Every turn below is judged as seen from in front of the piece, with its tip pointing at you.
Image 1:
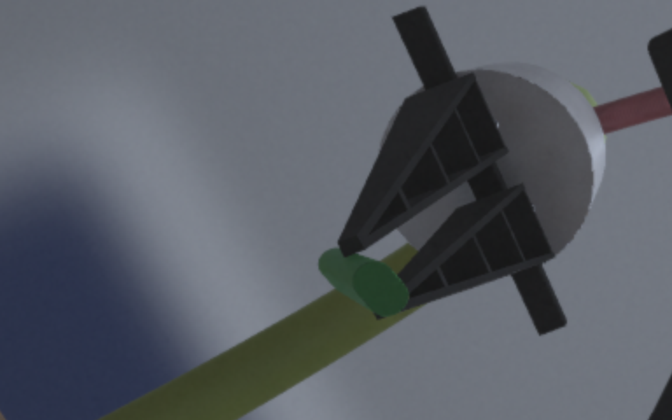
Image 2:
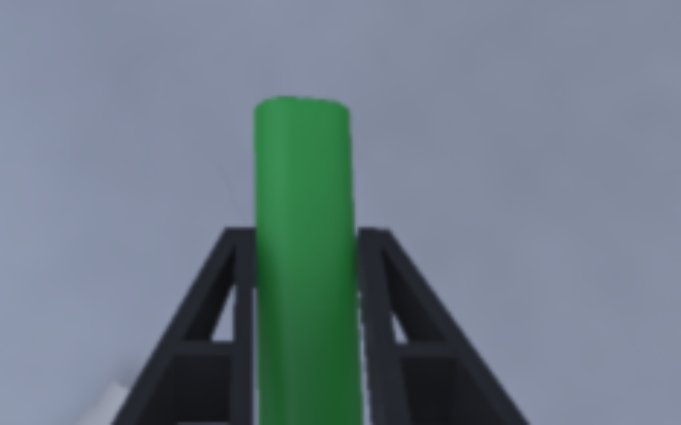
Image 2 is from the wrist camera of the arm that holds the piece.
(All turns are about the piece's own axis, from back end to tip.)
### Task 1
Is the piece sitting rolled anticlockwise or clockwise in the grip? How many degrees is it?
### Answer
13 deg anticlockwise
